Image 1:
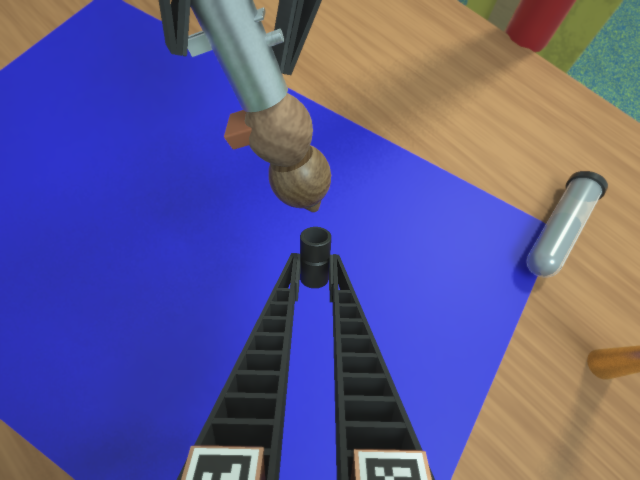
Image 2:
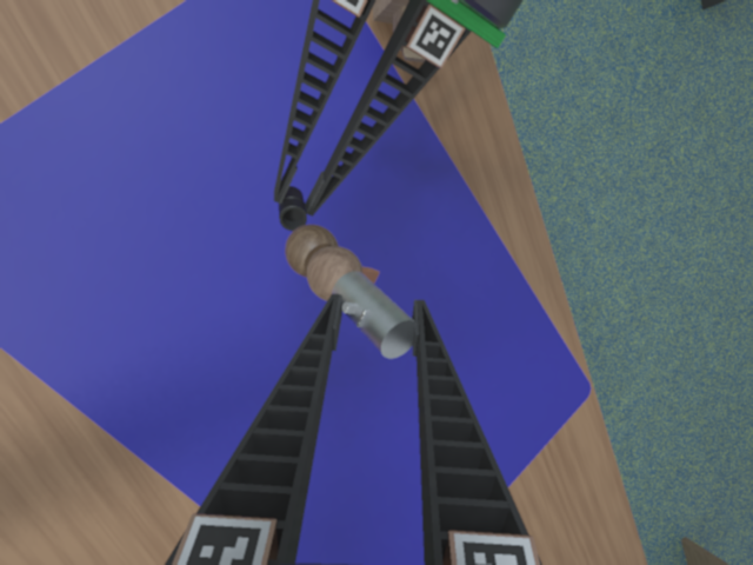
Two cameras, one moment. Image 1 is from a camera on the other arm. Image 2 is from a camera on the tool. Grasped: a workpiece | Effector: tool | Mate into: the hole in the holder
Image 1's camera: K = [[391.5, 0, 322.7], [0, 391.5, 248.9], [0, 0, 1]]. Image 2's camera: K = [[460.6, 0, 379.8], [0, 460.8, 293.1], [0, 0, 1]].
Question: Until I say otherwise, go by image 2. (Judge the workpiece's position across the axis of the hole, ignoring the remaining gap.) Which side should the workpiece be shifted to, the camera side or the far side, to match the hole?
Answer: The camera side, 2 mm.
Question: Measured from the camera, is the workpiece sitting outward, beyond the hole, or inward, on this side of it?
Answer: Outward
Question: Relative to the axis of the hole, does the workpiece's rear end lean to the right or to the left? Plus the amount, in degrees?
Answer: right, 21°
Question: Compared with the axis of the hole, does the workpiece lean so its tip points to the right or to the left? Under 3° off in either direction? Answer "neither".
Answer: left
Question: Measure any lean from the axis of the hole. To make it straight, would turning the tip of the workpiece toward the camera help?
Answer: No
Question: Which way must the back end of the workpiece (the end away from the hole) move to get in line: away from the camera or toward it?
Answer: Toward it
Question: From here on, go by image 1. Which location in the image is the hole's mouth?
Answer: (315, 235)
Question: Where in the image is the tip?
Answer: (314, 208)
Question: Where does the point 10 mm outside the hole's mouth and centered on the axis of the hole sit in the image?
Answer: (316, 215)
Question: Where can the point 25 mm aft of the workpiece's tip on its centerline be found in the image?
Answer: (292, 158)
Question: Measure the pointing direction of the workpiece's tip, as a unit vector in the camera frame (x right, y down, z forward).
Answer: [0.30, 0.63, 0.72]
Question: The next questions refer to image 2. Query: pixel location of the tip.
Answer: (295, 234)
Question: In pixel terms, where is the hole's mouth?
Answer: (293, 219)
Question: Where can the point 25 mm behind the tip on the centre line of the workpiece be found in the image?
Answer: (321, 260)
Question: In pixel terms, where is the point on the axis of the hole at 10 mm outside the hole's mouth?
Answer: (294, 228)
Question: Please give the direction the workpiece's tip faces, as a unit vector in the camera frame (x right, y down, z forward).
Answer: [-0.55, -0.51, 0.66]
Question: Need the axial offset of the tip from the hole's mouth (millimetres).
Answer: 12 mm
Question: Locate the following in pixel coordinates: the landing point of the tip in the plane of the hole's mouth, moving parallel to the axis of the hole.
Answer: (293, 222)
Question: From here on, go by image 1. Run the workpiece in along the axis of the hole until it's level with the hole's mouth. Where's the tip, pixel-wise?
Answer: (314, 233)
